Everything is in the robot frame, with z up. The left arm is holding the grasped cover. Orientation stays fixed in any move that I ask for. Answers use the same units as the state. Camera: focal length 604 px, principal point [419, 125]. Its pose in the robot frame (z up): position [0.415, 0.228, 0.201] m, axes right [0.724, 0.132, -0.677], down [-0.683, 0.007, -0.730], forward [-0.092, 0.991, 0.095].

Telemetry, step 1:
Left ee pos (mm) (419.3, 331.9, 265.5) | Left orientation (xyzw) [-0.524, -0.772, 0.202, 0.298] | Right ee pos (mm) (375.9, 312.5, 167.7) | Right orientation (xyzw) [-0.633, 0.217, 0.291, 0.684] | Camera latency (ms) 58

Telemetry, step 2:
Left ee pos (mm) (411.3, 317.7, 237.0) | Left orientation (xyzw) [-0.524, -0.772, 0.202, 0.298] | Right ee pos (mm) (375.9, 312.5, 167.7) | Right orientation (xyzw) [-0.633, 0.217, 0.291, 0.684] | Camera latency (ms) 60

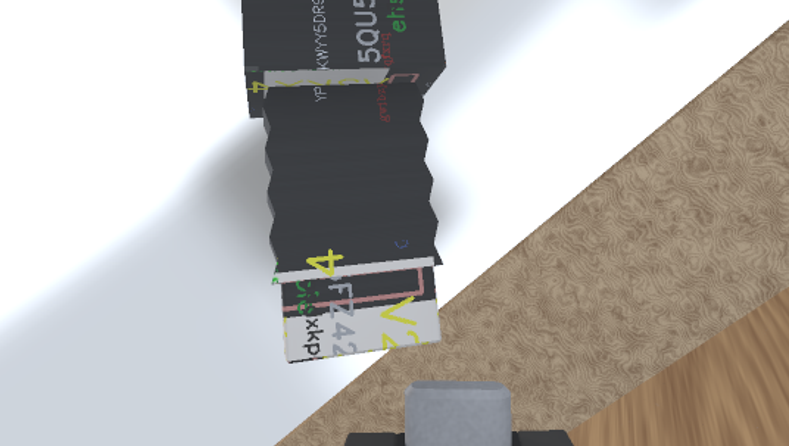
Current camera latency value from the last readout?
60 ms

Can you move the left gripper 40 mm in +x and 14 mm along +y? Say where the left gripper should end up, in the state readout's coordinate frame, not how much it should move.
(451.3, 331.7, 237.0)

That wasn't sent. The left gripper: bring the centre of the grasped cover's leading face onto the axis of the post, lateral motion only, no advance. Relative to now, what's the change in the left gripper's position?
(8.6, 6.3, -7.8)
